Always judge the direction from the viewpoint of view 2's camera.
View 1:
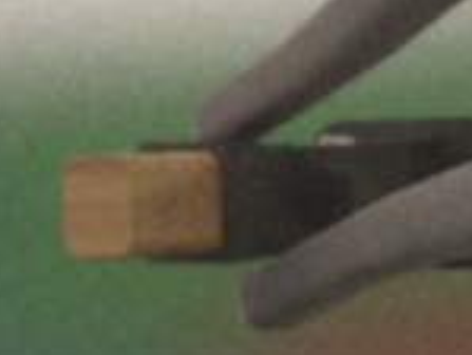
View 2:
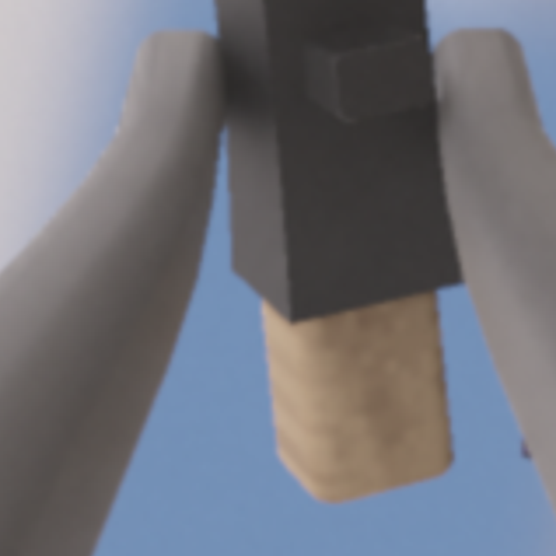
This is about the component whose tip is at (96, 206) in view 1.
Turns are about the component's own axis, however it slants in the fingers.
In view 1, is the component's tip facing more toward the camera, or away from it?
toward
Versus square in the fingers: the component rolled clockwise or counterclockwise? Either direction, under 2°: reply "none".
counterclockwise
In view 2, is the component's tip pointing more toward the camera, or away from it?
away
